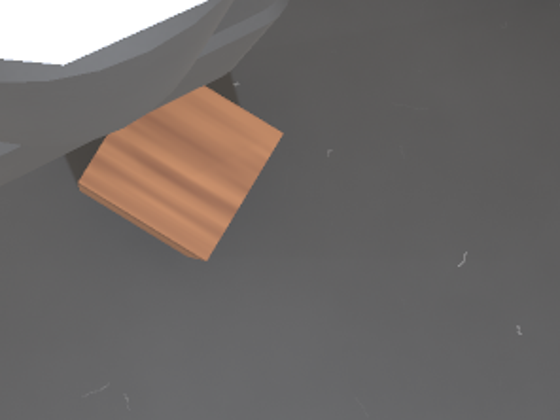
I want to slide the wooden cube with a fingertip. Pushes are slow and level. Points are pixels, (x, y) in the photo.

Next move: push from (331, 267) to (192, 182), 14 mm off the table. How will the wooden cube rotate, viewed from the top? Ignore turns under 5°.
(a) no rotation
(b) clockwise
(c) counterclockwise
a
